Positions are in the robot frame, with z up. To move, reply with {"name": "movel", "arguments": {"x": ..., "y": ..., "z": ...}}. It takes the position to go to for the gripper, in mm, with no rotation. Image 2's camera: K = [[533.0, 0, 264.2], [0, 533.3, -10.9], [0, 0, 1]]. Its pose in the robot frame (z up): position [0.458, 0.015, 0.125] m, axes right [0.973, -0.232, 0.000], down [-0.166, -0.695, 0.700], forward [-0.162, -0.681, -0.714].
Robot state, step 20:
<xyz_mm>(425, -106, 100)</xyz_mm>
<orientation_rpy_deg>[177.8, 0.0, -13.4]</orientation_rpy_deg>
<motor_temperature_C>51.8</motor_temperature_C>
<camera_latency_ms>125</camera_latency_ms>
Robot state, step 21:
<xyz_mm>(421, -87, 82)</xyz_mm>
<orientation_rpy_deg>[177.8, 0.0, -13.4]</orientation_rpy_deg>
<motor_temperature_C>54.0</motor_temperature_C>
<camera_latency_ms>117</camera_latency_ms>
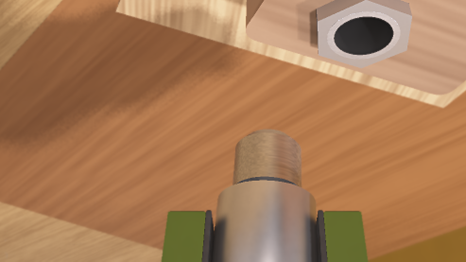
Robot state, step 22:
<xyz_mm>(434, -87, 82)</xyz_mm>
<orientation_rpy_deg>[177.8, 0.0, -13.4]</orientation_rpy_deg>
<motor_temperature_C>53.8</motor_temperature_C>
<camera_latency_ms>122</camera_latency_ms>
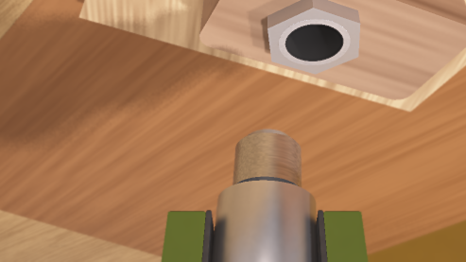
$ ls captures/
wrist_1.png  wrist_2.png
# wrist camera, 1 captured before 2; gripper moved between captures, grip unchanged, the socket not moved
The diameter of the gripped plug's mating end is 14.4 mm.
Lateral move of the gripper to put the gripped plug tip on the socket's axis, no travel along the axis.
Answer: {"name": "movel", "arguments": {"x": 446, "y": -88, "z": 82}}

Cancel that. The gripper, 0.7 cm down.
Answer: {"name": "movel", "arguments": {"x": 434, "y": -87, "z": 75}}
